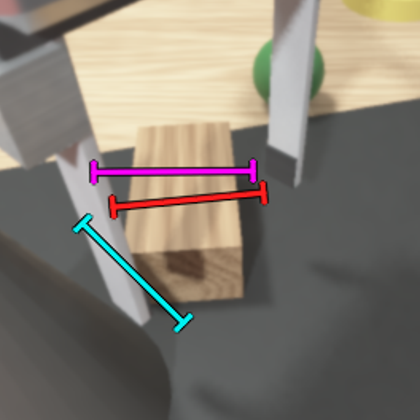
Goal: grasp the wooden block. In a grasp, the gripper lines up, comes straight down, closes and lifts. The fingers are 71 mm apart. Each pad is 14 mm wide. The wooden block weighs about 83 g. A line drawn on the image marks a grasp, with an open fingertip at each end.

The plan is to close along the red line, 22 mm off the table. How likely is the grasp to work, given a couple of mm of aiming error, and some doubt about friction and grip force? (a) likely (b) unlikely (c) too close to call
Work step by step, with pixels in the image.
Open fingertips: (113, 207) and (263, 192)
Way in: clear.
The fingers overlap it by 14 mm from their tips.
Width at the pads: 46 mm
Once gripped, the pads press on it head-on.
Weight: about 83 g
Center of mass: (187, 206), 1 mm horizontally from the middle of where it's gripped
The pads can hold that.
Answer: a
